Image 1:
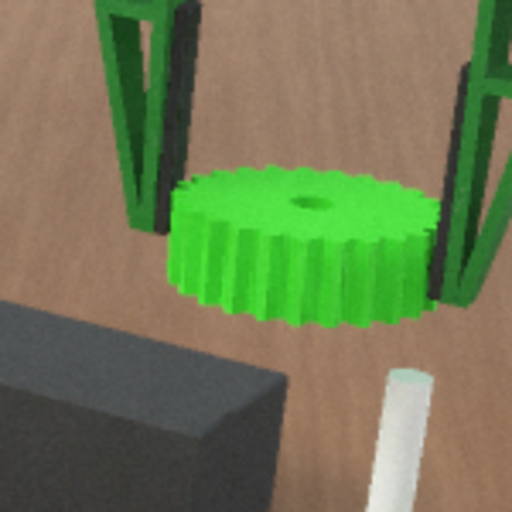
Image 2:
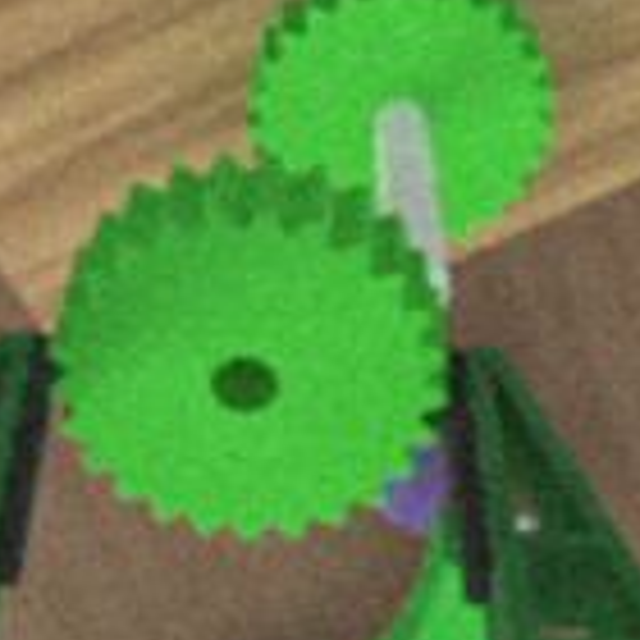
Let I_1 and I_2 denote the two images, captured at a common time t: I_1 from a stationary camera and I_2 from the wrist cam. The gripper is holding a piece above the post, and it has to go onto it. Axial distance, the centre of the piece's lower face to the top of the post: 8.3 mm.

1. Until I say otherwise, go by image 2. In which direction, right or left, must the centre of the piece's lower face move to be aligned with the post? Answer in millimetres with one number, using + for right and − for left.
16.3

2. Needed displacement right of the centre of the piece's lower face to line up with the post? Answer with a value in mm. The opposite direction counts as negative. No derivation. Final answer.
16.3

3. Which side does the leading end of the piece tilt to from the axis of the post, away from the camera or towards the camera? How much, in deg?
0 degrees

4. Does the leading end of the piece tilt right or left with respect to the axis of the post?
Right

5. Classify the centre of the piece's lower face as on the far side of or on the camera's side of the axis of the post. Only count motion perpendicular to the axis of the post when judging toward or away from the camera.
Camera's side

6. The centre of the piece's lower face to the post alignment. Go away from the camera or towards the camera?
Away
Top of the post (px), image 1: [410, 376]
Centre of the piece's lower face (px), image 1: [304, 284]
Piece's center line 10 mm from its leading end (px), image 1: [311, 209]
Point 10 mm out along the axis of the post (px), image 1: [422, 302]
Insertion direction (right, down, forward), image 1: [-0.12, 0.90, 0.42]
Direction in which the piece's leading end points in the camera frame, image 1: [-0.08, 0.91, 0.42]
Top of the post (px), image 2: [419, 292]
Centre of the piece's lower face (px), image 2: [252, 320]
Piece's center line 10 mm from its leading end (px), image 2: [245, 379]
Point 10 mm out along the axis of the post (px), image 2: [426, 347]
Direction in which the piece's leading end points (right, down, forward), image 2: [0.10, -0.54, 0.84]
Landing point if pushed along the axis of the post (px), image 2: [253, 275]
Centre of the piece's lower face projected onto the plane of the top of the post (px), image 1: [296, 344]
